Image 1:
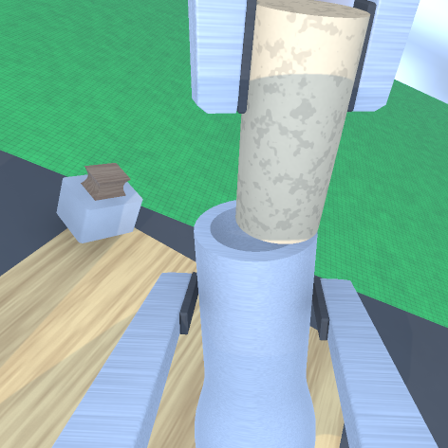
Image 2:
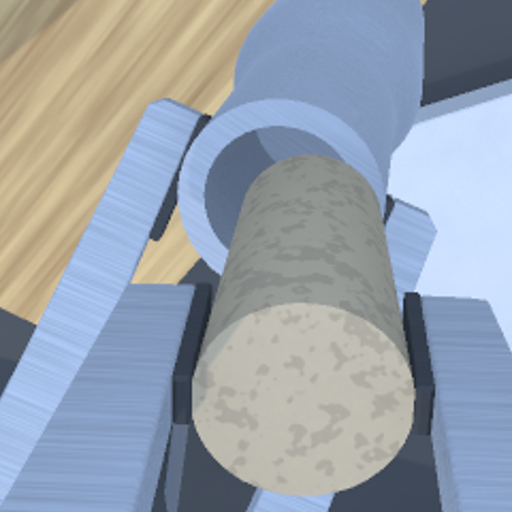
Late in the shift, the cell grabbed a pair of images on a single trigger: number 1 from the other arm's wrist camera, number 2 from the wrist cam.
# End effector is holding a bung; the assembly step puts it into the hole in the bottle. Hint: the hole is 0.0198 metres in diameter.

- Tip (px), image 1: [277, 220]
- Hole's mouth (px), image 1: [255, 226]
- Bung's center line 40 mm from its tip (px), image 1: [307, 18]
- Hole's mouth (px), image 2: [280, 201]
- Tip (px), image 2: [311, 221]
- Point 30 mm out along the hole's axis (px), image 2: [241, 296]
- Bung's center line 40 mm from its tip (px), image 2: [303, 392]
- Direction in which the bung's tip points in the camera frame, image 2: [0.01, -0.37, 0.93]
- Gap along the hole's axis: 2 mm
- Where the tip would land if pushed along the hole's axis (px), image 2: [312, 216]
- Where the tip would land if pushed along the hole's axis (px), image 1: [276, 227]

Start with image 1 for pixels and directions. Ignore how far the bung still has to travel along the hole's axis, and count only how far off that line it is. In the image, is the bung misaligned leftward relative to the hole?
No

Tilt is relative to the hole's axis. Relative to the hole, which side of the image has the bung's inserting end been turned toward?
Left

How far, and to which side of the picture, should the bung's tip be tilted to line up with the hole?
6° to the right

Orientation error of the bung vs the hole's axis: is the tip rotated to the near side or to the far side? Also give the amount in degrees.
Far side, 1 degree

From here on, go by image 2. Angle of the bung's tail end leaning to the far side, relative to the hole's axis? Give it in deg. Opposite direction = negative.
1
